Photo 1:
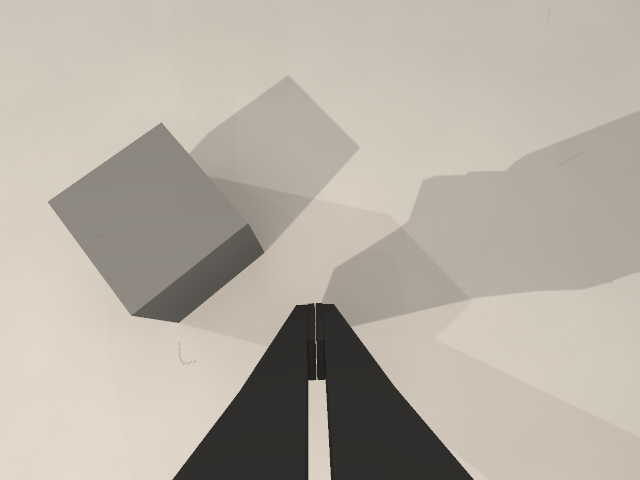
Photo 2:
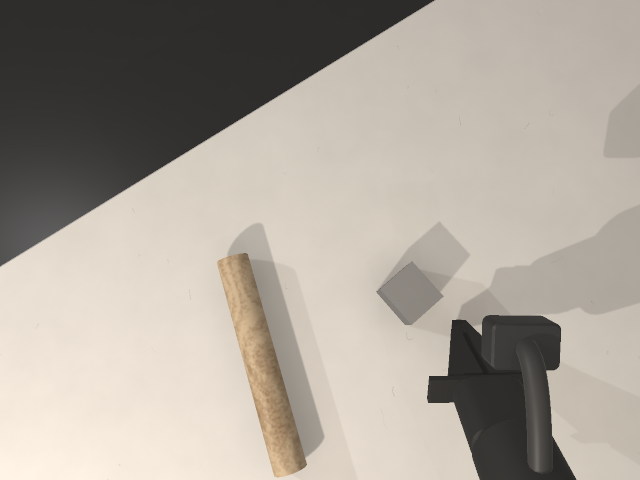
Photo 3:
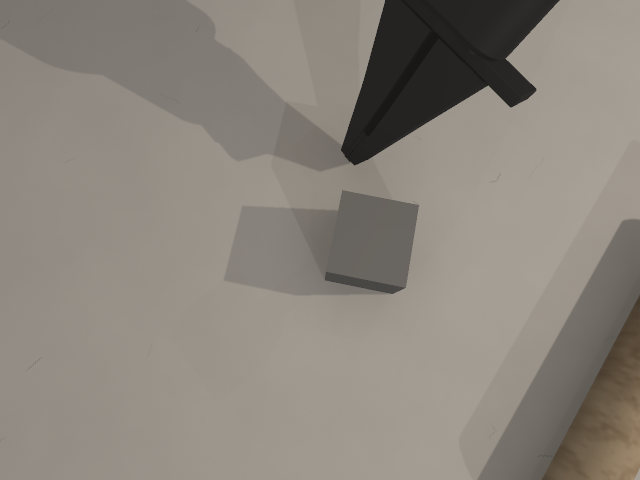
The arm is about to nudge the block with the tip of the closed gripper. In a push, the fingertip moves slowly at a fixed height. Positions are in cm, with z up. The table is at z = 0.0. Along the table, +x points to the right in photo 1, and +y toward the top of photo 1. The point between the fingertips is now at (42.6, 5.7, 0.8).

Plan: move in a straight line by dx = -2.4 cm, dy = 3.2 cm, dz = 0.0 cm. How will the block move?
It slides, and turns counterclockwise by about 20° (seen from above).

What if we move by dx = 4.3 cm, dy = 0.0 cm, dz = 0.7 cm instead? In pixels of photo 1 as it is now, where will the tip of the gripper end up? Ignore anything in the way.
(446, 320)

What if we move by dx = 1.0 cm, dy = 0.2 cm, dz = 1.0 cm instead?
(345, 312)

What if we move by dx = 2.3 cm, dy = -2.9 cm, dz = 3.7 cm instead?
(412, 443)
